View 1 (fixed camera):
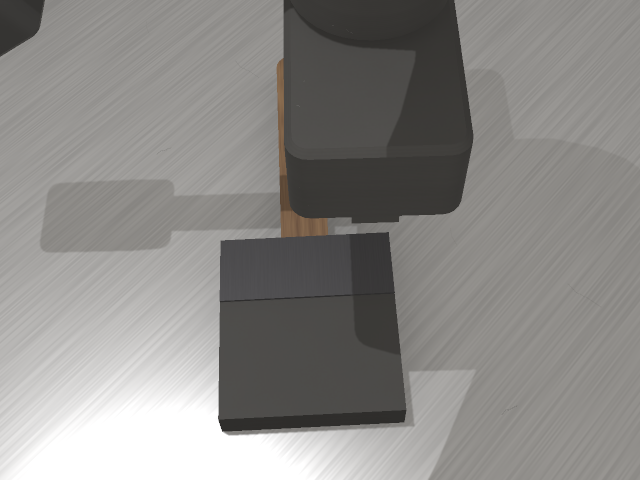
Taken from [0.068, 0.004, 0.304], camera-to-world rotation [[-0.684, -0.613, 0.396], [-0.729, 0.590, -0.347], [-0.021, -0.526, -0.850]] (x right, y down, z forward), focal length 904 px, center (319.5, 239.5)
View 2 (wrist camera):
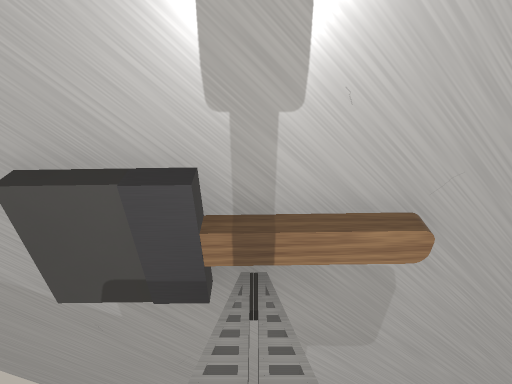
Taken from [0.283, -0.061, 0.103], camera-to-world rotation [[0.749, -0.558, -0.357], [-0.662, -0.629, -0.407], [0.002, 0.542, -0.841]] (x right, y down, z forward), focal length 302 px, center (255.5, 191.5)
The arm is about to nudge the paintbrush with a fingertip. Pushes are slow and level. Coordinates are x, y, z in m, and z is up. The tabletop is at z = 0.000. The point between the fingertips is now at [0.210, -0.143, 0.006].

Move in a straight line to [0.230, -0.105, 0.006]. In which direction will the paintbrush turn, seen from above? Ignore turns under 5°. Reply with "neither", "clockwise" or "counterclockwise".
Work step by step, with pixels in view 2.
The push goes from [253, 277] to [227, 204].
In view 2, it goes mostly up.
The center of mass is at [183, 241].
The push's line passes right of the center of mass.
Pushing up, right of the center of mass, turns it counterclockwise.
Answer: counterclockwise

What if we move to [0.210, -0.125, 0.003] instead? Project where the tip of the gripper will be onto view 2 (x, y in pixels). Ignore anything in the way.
[228, 252]

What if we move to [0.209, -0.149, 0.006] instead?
[263, 285]
